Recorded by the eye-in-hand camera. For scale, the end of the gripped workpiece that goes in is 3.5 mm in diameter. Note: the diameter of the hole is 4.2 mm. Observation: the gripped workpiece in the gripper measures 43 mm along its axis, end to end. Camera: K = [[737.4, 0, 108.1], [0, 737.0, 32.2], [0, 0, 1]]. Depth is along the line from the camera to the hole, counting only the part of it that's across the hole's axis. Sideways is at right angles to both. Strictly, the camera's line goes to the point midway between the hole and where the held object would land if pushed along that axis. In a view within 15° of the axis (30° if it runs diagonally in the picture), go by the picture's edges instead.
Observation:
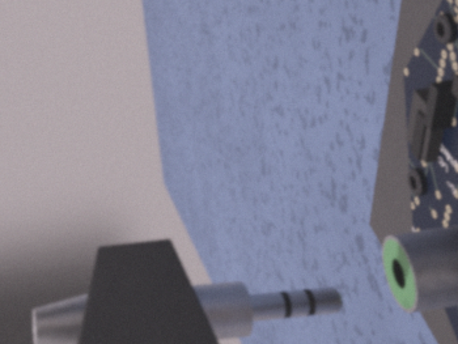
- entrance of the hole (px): x=398, y=273
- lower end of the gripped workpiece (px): x=338, y=299
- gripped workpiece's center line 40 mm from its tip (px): x=54, y=326
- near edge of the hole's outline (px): x=404, y=272
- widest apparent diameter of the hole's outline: 32 px
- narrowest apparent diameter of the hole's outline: 11 px
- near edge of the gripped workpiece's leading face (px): x=342, y=299
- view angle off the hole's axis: 69 degrees
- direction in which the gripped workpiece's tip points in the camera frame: [0.98, -0.02, 0.18]
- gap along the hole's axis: 10 mm
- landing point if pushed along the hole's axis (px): x=403, y=289
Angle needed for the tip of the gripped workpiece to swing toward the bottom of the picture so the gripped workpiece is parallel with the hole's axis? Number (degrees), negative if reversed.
-3
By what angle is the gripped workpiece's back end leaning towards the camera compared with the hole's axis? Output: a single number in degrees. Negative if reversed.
9
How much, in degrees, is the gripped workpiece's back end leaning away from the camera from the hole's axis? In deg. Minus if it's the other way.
-9
